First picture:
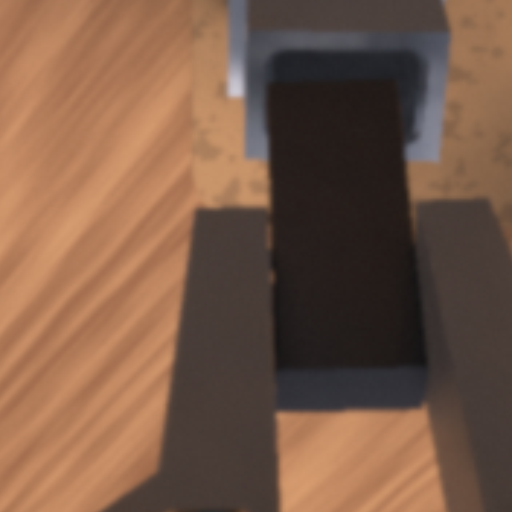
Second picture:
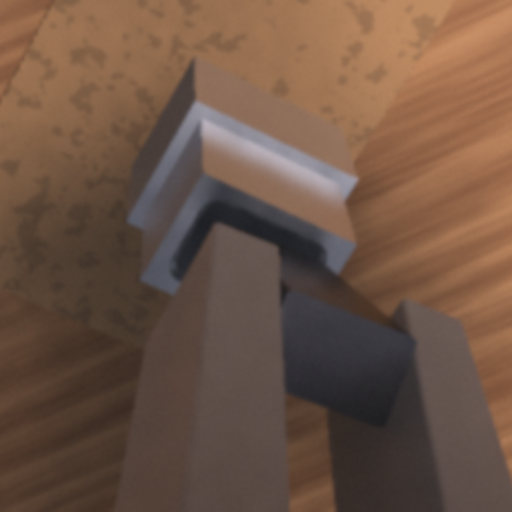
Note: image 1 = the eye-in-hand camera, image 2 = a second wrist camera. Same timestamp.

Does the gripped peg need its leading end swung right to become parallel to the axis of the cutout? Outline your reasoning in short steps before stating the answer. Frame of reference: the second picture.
Leading end at (260, 276)
30 mm back along its center line: (322, 344)
If it were straight, that would be at (278, 431)
The difference has a component of 52.9 px right
At about 9.39 px/mm, that's 52.9 / 9.39 = 5.6 mm
Its back end leans asin(5.6 / 30) = 11° that way, so its leading end points left
So: Yes

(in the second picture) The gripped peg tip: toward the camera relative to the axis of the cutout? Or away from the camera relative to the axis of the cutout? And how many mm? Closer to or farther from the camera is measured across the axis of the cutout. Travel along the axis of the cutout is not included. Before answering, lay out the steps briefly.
The second picture: leading end at (260, 276), cutout at (248, 262)
The first picture: leading end at (331, 105), cutout at (345, 97)
Let g be the gap along the axis, d the offset away from the second picture's camera, and s the offset to the right in the second picture
s ≈ 1.3 mm
In the second picture it looks 1.9 mm out along the axis: 0.53 g + 0.85 d - 0.01 s = 1.9
In the first picture it looks 0.7 mm out along the axis: 0.55 g - 0.75 d + 0.36 s = 0.7
Solving: g = 1.9 mm, d = 1.1 mm
So: 1.1 mm away

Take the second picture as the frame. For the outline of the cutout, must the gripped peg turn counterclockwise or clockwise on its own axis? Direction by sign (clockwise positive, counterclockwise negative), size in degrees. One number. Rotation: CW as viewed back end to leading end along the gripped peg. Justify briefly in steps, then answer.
Across its leading end, its midline runs from (246, 311) to (274, 241)
Matched to the cutout, that would run from (244, 310) to (275, 242)
So it's rolled about 3° counterclockwise
So: 3

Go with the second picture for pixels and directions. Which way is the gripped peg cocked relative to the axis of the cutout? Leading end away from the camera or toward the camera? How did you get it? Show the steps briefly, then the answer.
Leading end at (260, 276)
30 mm back along its center line: (322, 344)
If it were straight, that would be at (278, 431)
The difference has a component of 69.8 px toward the camera
At about 7.92 px/mm, that's 69.8 / 7.92 = 8.8 mm
Its back end leans asin(8.8 / 30) = 17° that way, so its leading end points away from the camera
So: Away
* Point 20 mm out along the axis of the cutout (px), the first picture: (358, 202)
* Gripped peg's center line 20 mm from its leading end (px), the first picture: (341, 257)
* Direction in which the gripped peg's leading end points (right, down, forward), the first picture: [0.00, -0.77, 0.64]
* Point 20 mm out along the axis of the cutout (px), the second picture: (258, 355)
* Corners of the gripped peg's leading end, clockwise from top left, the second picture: (223, 221), (324, 262), (296, 330), (194, 291)
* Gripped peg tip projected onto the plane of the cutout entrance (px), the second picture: (259, 268)
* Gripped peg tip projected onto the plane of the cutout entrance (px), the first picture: (330, 96)

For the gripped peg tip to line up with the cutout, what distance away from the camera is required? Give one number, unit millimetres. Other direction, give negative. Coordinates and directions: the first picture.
0.4
